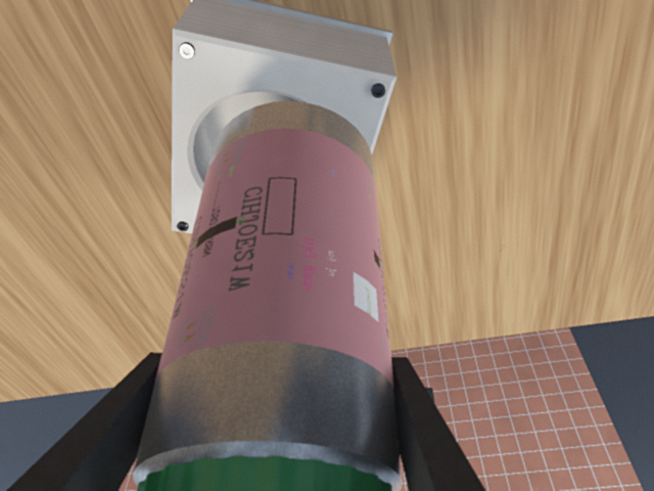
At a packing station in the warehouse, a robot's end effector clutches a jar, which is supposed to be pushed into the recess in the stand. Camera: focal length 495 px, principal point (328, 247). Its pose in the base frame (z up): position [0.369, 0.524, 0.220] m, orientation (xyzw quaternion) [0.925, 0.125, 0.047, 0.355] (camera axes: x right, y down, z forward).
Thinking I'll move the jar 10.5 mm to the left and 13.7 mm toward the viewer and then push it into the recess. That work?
No. That move goes the wrong way. Swing the jar's rear end 7.1° toward the viewer, pivoting on its leading end. Shift the jar 10.5 mm to the left and 13.7 mm away from the viewer. Then guide it straight in.

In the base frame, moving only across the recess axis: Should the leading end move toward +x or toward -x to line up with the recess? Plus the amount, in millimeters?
9.2 mm -x

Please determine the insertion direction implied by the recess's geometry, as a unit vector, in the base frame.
[0.00, 0.00, -1.00]

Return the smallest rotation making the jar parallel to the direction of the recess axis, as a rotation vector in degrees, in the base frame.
[-7, -2, 0]

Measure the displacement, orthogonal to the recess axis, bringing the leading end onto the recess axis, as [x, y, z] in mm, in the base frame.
[-9.2, -14.5, 0.0]

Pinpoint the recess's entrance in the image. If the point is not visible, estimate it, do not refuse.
(266, 163)

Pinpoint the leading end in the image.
(293, 167)

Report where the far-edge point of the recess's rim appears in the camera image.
(259, 219)

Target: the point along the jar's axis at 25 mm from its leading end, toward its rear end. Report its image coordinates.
(289, 217)

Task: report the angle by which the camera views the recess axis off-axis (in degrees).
33.1

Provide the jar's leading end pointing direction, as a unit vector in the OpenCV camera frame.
[0.00, -0.76, 0.65]

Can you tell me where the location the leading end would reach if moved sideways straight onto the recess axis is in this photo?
(261, 193)

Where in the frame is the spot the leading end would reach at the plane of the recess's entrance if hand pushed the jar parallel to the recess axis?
(296, 138)
